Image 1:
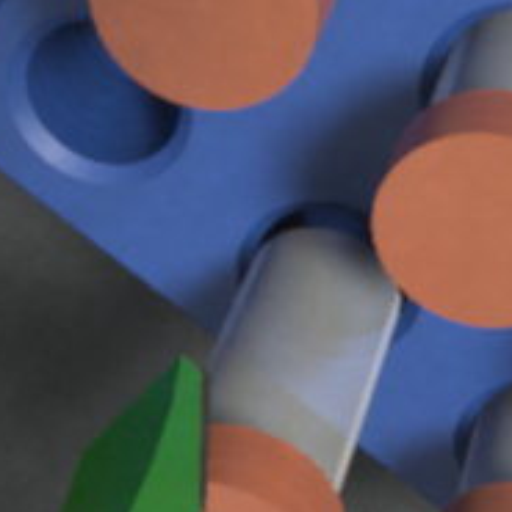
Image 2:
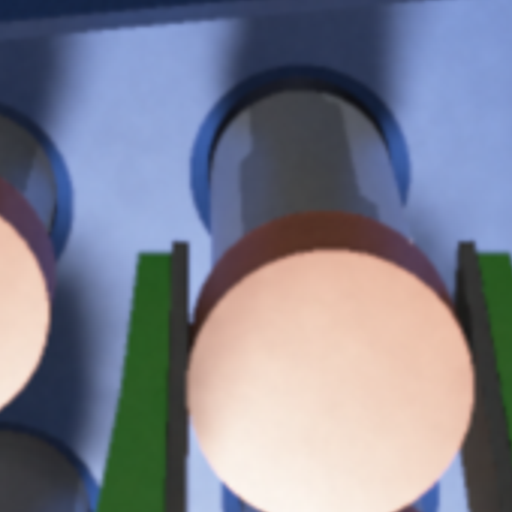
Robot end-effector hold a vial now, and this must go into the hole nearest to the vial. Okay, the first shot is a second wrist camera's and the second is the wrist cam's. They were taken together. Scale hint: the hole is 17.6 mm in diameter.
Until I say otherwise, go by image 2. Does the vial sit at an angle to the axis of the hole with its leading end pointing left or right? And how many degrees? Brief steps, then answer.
Leading end at (300, 175)
30 mm back along its center line: (318, 301)
If it were straight, that would be at (317, 301)
The difference has a component of 0.0 px left
At about 12.7 px/mm, that's 0.0 / 12.7 = 0.0 mm
Its tail end leans asin(0.0 / 30) = 0° that way
So: 0 degrees

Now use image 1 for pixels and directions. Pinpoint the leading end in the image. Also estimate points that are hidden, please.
(325, 288)

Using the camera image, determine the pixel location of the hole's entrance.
(328, 282)

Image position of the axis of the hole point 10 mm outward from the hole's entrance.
(307, 334)

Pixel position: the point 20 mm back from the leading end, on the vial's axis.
(282, 397)

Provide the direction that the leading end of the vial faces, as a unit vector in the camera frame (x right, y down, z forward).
[0.26, -0.56, 0.78]

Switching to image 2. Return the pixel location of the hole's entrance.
(299, 173)

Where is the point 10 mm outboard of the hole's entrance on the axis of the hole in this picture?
(305, 209)

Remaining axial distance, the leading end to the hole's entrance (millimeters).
1.1 mm

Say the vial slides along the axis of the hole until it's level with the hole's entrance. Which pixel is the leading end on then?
(300, 171)

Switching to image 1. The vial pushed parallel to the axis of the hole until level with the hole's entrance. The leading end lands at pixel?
(327, 282)

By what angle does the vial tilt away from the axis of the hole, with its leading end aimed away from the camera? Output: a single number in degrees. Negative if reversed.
0
